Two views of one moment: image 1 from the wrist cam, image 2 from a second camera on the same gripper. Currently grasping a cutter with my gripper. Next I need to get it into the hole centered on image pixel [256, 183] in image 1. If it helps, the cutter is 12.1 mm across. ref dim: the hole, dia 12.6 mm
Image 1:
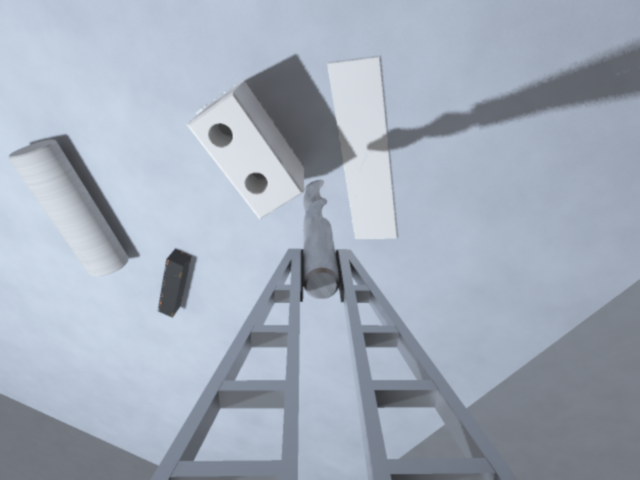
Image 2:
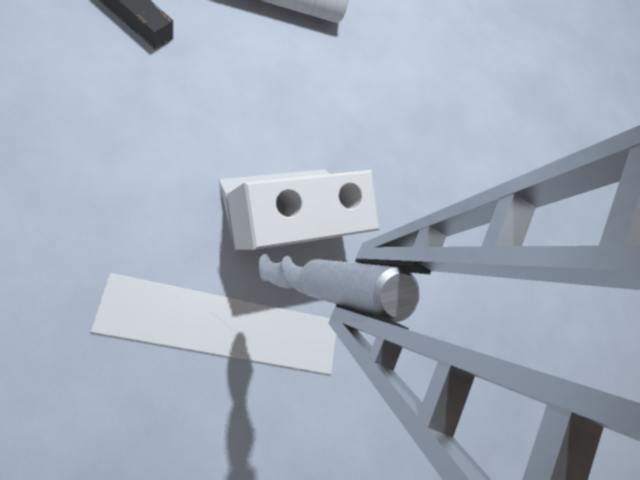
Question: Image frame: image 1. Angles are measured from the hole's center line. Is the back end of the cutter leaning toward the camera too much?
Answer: Yes

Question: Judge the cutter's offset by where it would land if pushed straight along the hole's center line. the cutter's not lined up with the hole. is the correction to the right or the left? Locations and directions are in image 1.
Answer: to the left

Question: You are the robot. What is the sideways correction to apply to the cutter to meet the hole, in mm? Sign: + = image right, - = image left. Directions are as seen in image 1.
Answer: -32 mm

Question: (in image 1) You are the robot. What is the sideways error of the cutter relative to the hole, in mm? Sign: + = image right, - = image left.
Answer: +32 mm

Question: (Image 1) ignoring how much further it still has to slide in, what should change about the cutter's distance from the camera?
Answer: make it farther
